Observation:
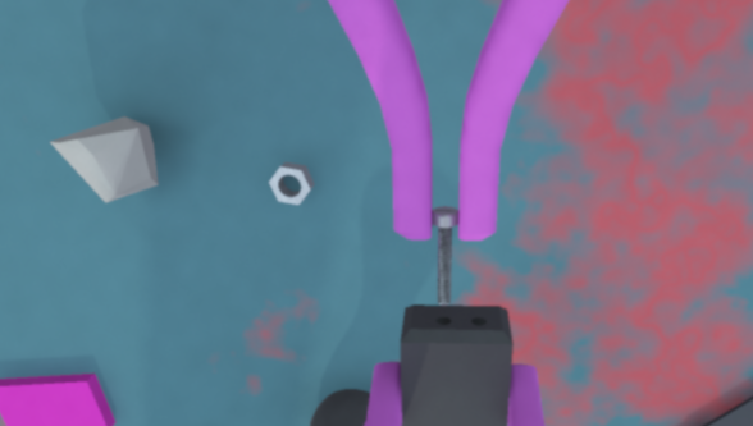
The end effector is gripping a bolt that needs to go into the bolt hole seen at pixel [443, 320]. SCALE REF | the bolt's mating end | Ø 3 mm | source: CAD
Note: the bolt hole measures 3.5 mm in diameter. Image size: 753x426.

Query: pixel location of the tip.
x=444, y=302
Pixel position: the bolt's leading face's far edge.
x=444, y=298
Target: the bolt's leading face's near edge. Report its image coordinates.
x=444, y=305
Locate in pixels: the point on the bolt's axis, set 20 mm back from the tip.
x=445, y=214
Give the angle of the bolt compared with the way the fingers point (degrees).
0°
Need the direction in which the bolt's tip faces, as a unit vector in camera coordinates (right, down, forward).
[-0.01, 0.89, 0.45]
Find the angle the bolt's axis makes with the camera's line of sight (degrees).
60°
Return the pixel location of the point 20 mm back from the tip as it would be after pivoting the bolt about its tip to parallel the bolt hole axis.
x=445, y=214
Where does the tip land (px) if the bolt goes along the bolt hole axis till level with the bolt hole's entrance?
x=443, y=331
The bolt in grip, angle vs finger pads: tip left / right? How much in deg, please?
0°
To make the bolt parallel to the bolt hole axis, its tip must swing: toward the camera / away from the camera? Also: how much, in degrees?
0°
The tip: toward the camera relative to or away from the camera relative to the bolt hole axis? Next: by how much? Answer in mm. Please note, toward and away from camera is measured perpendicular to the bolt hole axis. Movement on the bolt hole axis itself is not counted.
toward, 4.3 mm
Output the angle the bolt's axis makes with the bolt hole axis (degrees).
0°
